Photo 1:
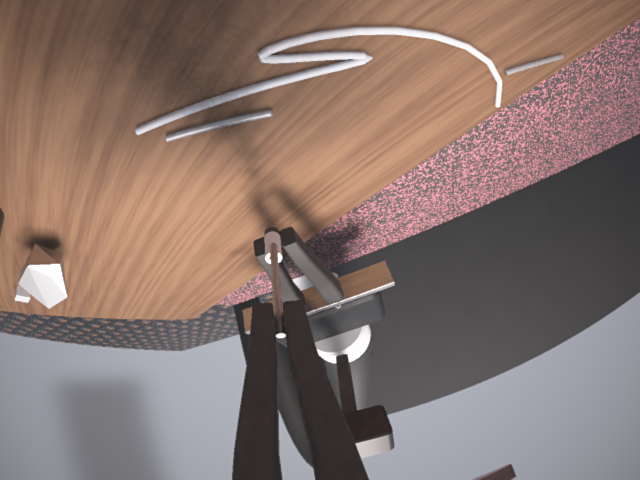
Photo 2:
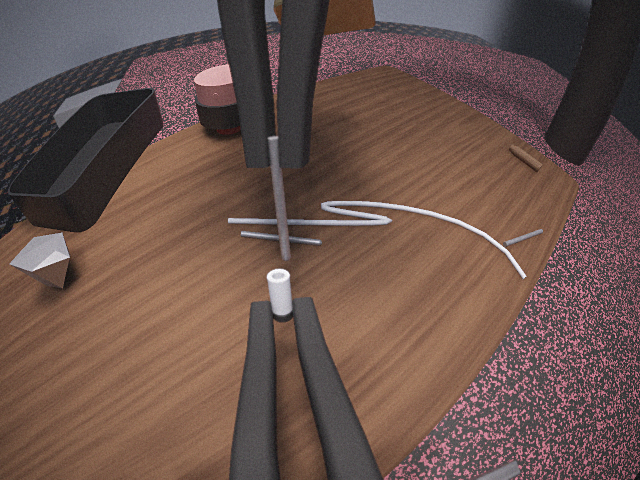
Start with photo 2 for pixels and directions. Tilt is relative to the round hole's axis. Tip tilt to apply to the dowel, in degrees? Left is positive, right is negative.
+2°
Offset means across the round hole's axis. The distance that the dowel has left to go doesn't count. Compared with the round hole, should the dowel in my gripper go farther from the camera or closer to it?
It should go closer to the camera.
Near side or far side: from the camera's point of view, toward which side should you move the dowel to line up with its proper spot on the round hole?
Near side
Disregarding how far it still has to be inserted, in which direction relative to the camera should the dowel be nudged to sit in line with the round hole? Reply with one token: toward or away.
toward
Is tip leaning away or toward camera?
away
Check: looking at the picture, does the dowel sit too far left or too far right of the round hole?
Too far right
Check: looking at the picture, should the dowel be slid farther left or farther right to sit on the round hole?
Farther left
